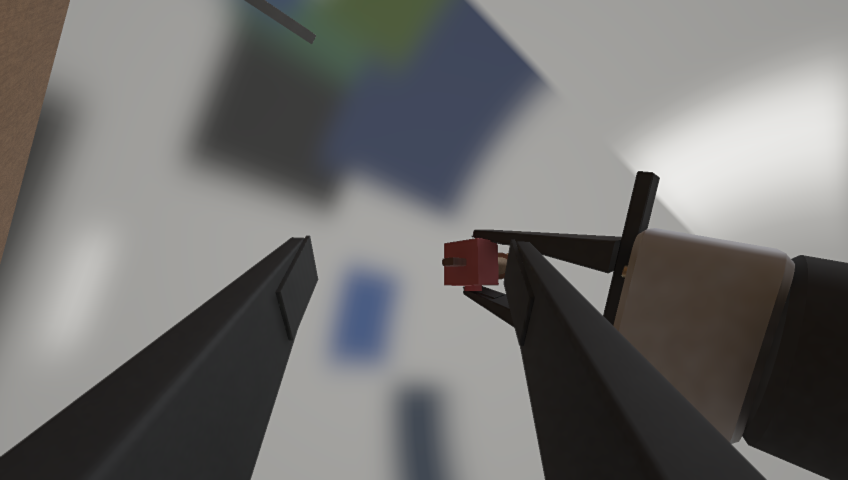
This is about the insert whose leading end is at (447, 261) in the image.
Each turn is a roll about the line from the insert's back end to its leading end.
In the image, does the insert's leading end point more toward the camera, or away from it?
toward
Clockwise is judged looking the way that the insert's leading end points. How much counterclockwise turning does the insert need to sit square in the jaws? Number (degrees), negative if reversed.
19
